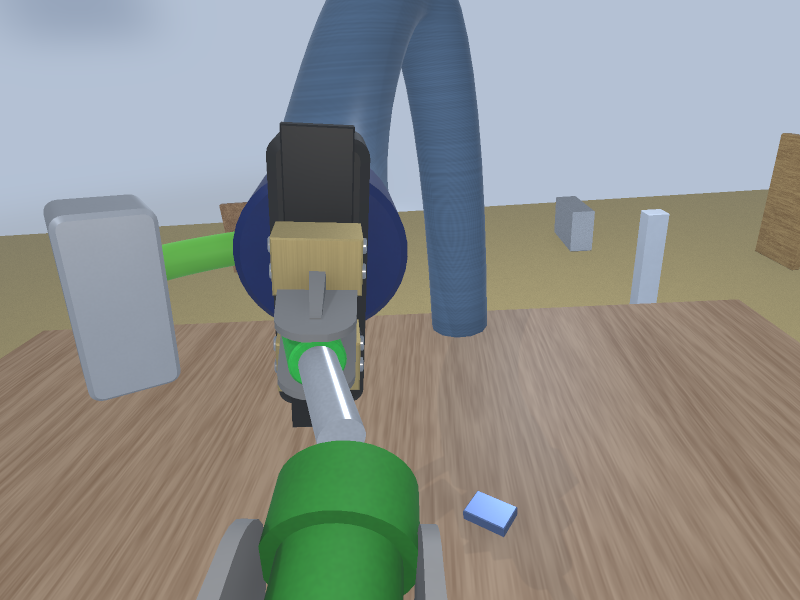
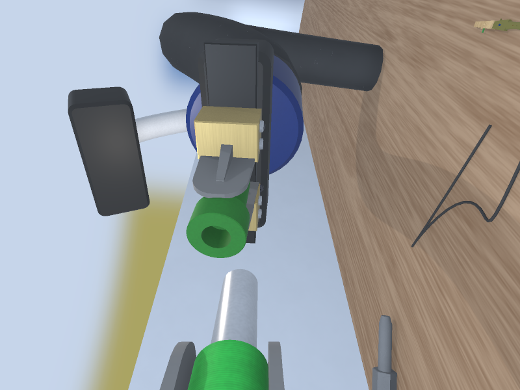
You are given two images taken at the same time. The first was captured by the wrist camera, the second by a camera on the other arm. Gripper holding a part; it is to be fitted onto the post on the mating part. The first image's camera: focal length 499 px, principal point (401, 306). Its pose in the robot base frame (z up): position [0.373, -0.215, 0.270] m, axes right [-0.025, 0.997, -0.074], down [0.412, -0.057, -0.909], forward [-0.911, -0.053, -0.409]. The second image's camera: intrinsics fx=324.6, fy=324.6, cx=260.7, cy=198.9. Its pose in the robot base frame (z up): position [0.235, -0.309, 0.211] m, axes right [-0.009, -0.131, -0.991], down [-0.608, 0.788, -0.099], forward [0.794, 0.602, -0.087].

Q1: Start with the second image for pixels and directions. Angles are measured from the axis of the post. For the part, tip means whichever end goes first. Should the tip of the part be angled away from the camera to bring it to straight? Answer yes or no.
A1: no
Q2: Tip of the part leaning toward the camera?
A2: No
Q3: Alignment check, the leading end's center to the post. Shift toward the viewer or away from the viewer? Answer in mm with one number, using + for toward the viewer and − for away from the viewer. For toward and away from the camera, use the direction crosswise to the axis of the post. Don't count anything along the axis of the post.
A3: -1.7
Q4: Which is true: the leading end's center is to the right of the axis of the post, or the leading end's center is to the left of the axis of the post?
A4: Left
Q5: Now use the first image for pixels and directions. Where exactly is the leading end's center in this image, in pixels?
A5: (348, 491)
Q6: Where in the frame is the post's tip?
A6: (341, 439)
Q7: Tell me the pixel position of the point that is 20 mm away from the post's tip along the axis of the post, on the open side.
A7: (366, 517)
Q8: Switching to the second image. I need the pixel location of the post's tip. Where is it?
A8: (240, 284)
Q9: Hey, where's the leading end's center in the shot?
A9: (216, 237)
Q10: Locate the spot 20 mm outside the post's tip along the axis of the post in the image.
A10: (243, 251)
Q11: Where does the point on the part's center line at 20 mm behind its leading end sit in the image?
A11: (225, 203)
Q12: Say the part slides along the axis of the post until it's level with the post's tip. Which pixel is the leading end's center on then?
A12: (205, 272)
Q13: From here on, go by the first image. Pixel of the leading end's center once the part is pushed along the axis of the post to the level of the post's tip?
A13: (322, 401)
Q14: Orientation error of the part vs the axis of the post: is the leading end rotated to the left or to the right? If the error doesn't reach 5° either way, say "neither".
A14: Right
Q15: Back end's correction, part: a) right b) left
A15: a
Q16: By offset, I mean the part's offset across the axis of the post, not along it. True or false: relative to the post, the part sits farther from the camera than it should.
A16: False
